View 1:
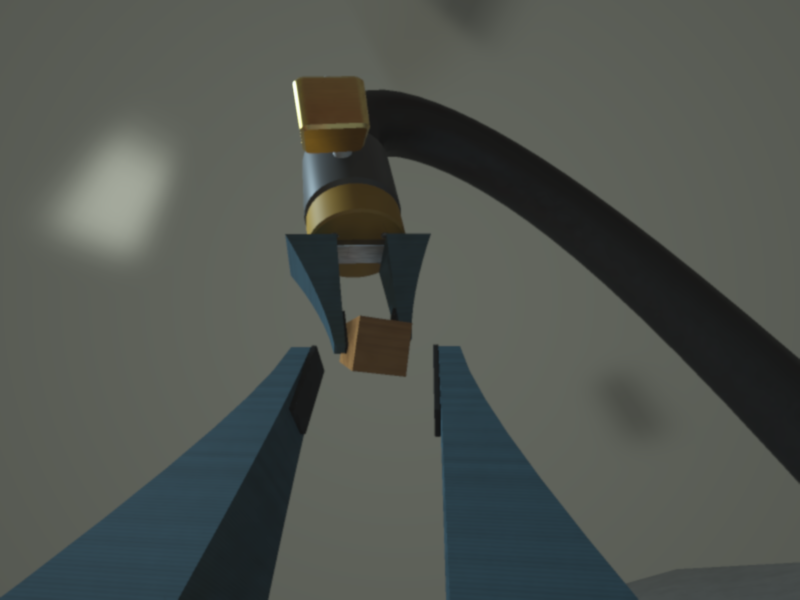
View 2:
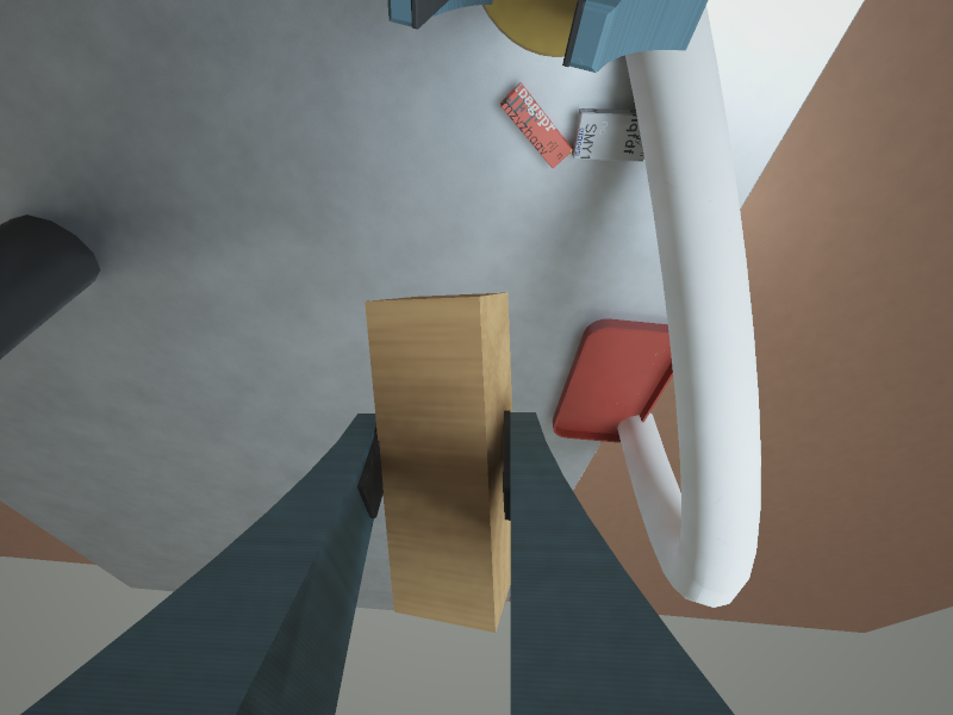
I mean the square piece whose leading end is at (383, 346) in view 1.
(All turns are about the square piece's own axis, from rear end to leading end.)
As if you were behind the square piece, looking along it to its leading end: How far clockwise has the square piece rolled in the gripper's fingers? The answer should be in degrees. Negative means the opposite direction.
-12
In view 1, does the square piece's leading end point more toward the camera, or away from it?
Toward
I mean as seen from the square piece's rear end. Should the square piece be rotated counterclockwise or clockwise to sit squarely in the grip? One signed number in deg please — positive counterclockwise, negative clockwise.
-12
